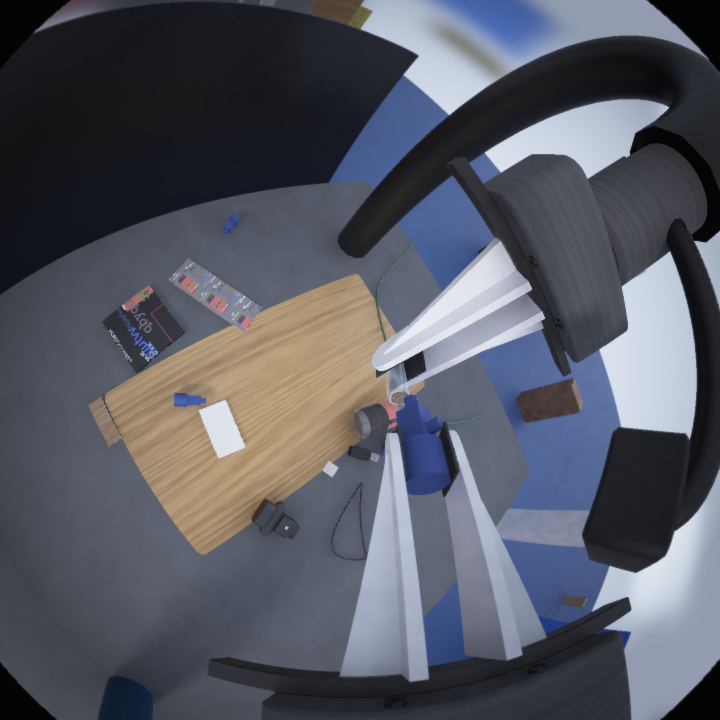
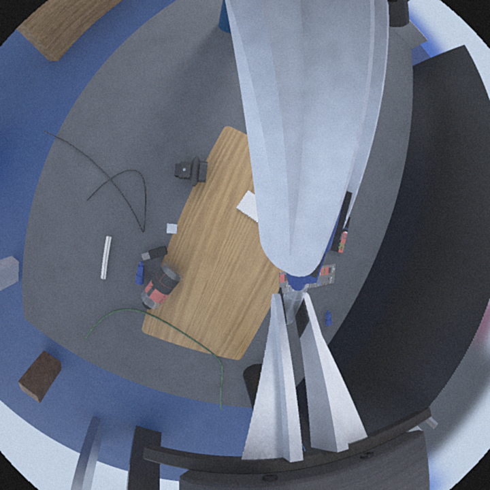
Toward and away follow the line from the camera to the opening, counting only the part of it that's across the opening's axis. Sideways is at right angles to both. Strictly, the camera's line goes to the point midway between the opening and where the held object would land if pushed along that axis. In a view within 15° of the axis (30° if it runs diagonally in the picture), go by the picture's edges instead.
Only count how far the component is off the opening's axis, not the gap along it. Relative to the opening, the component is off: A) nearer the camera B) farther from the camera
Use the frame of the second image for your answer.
A
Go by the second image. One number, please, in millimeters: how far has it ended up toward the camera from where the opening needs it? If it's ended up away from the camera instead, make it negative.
+5 mm
